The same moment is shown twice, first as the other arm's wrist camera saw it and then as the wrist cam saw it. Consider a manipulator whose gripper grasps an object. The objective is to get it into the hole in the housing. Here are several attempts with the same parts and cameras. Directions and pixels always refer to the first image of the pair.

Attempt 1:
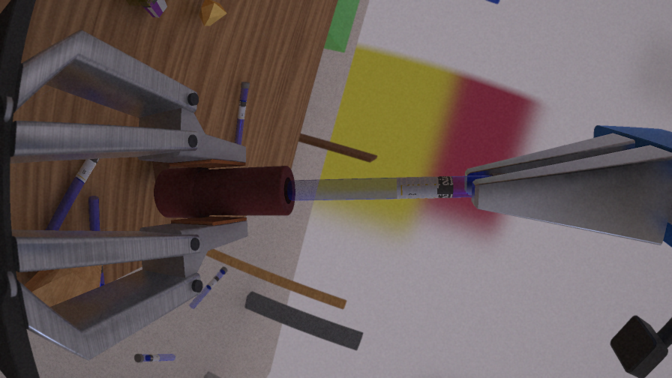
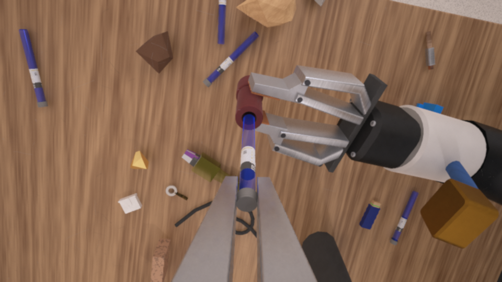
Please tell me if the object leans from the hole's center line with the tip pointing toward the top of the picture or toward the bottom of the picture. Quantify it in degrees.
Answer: 0°
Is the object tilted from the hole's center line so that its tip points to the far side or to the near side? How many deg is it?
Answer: 0°
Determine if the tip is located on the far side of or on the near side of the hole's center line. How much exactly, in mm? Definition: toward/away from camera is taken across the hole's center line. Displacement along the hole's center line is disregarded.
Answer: 0 mm
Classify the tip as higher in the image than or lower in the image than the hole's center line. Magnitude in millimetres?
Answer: 0 mm
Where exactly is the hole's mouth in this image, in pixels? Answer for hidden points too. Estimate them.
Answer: (288, 190)
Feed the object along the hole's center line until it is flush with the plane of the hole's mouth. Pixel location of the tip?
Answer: (288, 190)
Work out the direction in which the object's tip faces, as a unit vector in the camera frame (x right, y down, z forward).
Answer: [-0.98, 0.02, 0.18]

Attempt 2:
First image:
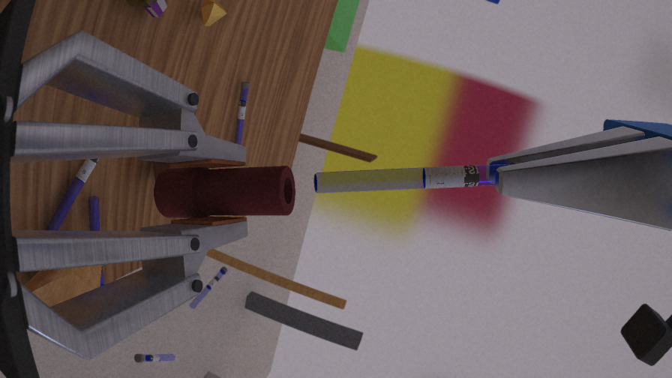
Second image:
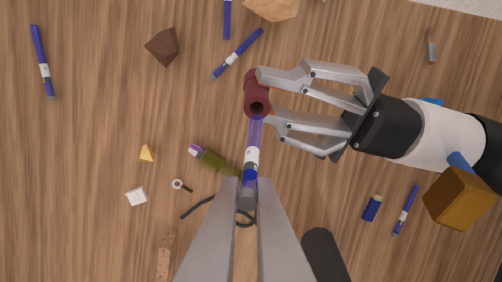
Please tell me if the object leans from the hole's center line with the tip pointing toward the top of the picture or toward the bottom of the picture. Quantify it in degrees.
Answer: 1° down
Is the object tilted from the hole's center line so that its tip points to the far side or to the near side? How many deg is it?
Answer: 4° to the near side
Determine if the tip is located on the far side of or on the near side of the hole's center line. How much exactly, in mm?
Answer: 1 mm to the near side
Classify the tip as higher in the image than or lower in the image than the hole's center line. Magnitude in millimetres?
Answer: 3 mm higher
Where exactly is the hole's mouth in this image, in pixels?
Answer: (288, 190)
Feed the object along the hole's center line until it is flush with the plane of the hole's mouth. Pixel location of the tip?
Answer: (287, 183)
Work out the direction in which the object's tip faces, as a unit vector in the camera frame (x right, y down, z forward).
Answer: [-0.99, 0.04, 0.12]

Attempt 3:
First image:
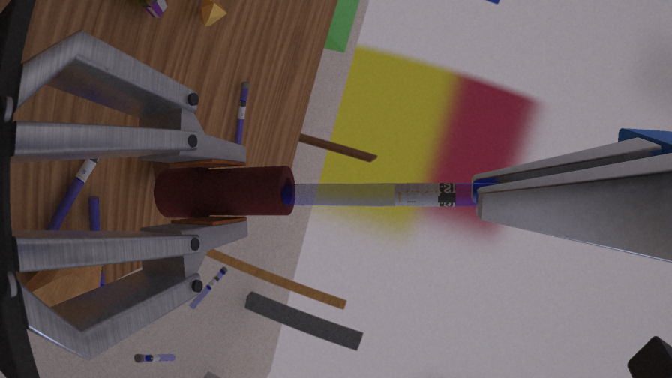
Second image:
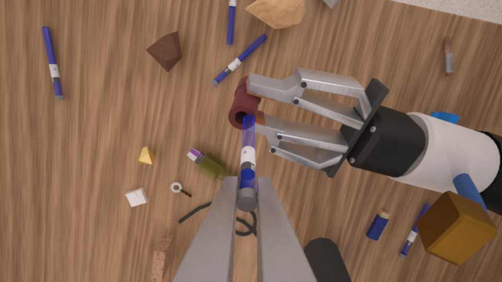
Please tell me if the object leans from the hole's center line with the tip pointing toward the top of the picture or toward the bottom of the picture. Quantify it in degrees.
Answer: 1° up
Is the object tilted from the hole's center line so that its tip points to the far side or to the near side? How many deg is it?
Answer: 5° to the far side
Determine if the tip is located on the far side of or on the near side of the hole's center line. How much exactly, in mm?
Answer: 5 mm to the near side
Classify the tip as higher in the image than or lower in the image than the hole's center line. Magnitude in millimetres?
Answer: 2 mm lower
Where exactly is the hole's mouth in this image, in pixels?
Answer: (288, 190)
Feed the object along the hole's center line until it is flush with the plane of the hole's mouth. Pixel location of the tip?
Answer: (284, 194)
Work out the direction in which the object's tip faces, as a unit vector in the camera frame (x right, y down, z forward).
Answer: [-0.96, 0.00, 0.27]
